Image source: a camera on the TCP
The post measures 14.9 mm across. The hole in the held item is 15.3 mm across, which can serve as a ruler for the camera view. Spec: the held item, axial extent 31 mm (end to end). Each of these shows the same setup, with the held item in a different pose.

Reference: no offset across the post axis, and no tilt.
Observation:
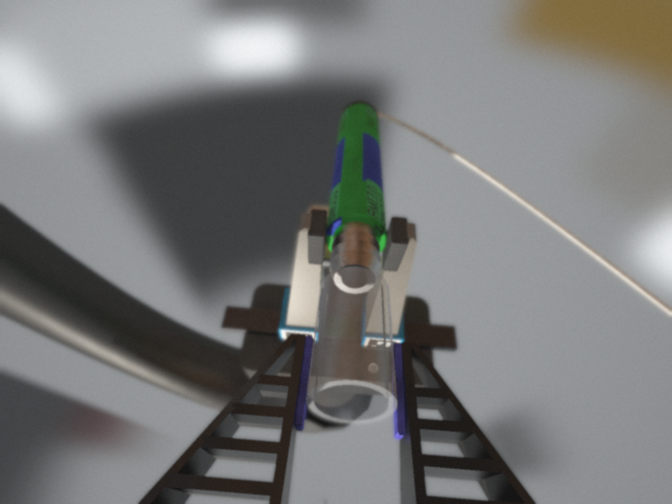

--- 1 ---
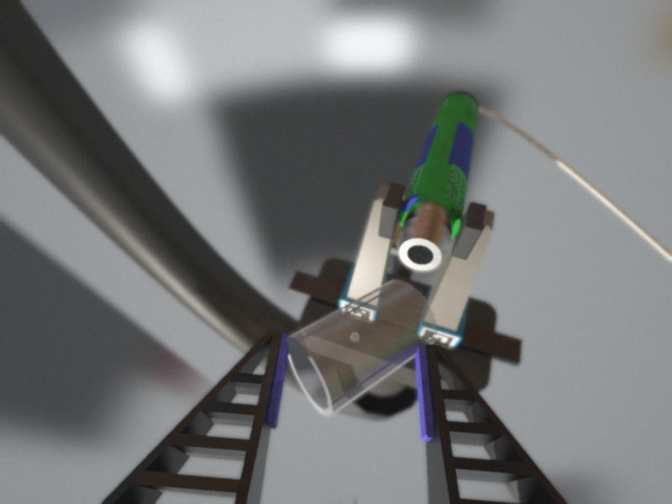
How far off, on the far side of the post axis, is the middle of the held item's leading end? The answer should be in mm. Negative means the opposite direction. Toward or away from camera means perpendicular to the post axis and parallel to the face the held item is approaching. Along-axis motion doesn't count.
5
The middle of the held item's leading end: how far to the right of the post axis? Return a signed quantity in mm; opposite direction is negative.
1
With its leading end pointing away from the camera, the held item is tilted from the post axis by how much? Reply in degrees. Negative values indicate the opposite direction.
2
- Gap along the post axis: 17 mm

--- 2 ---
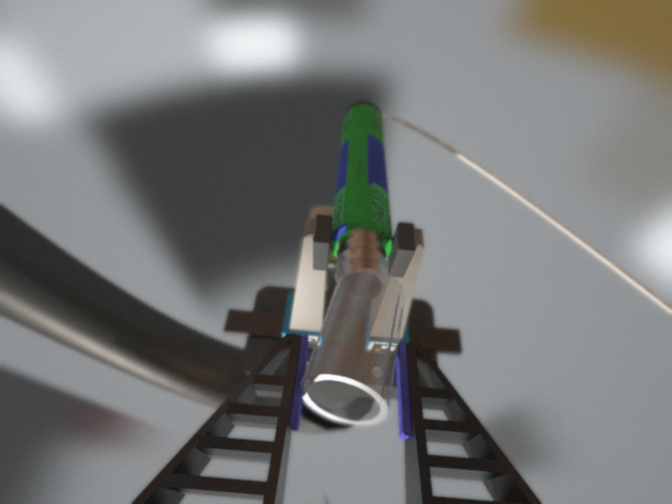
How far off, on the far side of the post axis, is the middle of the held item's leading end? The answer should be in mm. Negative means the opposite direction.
0
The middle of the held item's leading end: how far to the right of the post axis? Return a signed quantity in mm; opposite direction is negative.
3
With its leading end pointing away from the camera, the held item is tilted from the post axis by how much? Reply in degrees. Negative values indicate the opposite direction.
2
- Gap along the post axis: 2 mm

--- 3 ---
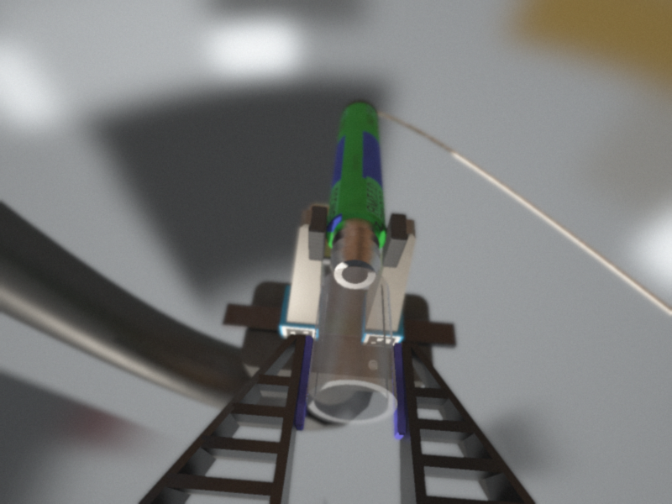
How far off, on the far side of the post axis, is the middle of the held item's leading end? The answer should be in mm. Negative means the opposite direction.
0
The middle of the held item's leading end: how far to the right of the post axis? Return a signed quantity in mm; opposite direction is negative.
0
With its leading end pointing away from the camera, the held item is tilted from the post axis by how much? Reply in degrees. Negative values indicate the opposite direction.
0
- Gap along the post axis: 6 mm

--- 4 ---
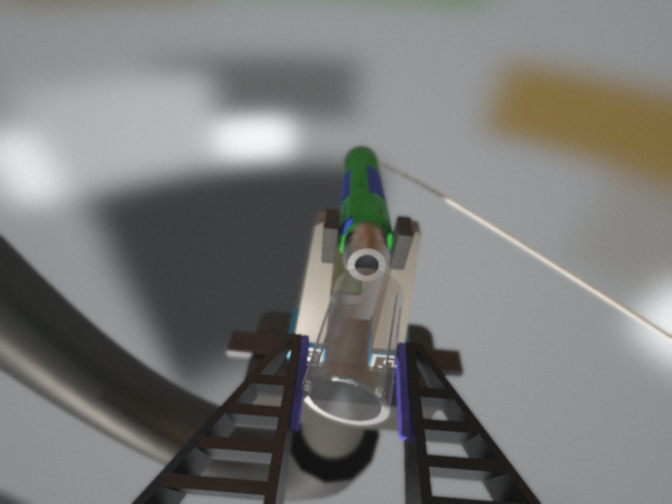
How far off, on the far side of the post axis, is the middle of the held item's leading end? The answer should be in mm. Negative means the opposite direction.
0
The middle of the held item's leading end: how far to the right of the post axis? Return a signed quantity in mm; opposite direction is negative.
0
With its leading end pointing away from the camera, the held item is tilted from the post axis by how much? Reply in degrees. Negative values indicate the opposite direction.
-10
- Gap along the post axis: 14 mm

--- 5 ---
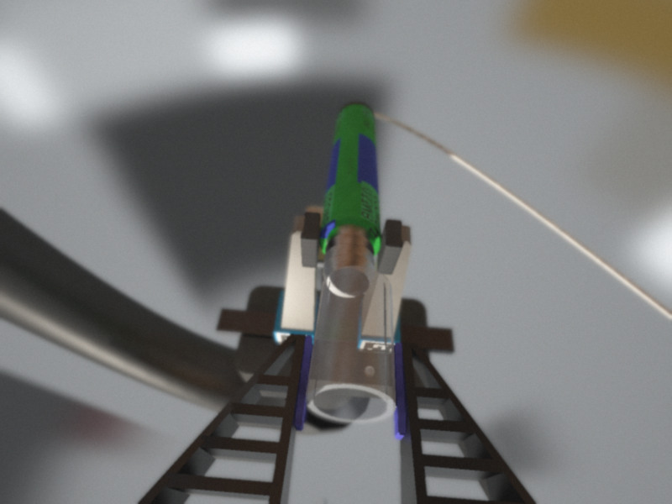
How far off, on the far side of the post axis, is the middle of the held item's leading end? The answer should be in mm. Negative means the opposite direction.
0
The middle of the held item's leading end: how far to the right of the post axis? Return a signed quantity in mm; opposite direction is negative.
2
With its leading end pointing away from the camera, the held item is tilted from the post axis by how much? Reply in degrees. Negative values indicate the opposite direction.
-3
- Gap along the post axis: 2 mm

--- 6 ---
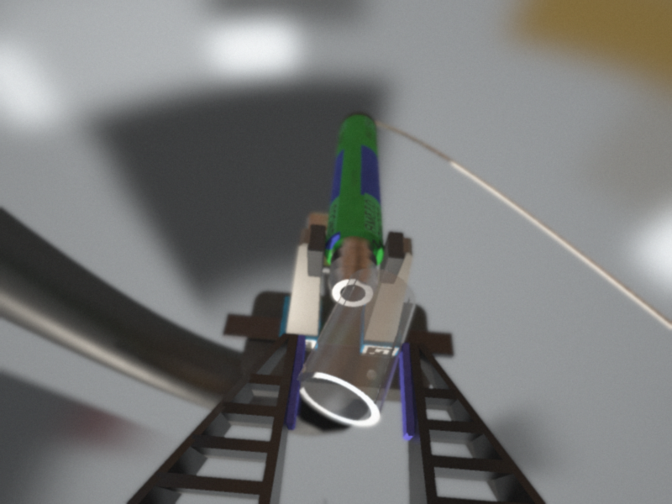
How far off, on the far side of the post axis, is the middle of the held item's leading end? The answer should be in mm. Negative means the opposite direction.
-5
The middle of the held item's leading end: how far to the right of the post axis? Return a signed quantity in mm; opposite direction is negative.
8
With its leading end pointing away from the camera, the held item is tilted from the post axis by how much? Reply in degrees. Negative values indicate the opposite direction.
0
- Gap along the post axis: 5 mm

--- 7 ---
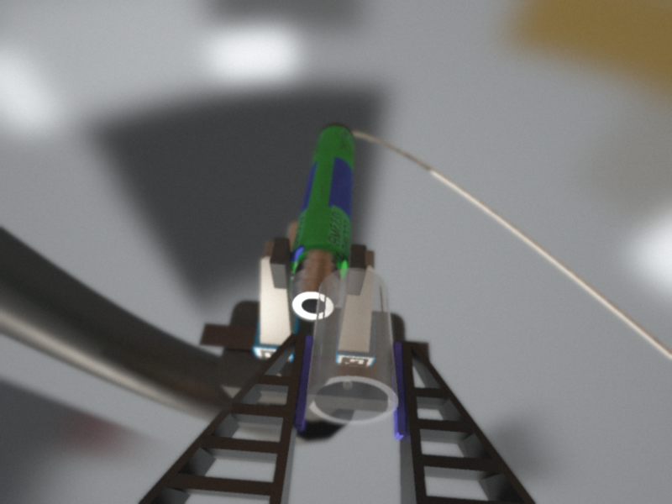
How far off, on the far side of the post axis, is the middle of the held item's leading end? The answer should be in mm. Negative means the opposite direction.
-9
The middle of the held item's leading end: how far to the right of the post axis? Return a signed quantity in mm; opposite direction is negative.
11
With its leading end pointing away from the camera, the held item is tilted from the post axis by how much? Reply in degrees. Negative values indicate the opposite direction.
2
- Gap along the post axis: 2 mm
